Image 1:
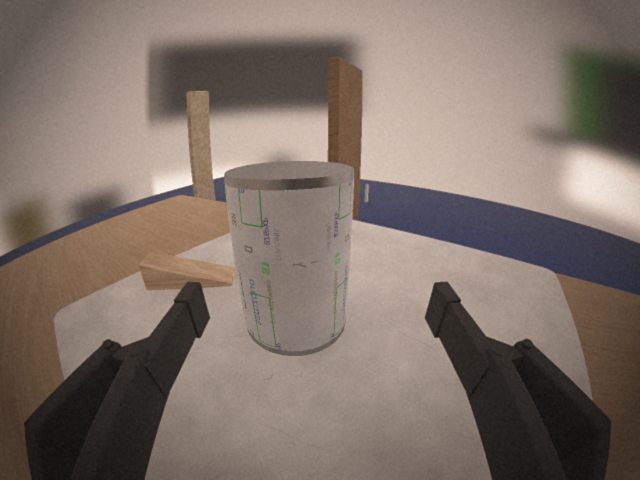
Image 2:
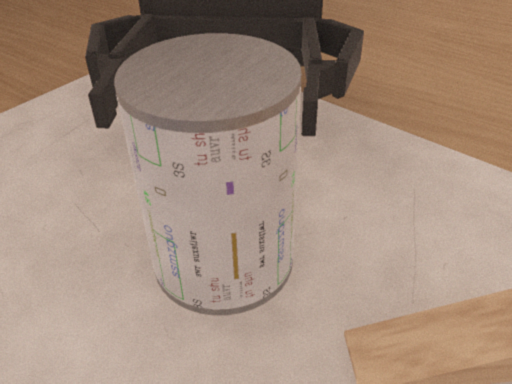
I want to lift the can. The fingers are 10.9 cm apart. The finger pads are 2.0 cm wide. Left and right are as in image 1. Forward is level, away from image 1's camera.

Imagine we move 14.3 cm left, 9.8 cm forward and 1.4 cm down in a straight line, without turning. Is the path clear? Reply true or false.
false
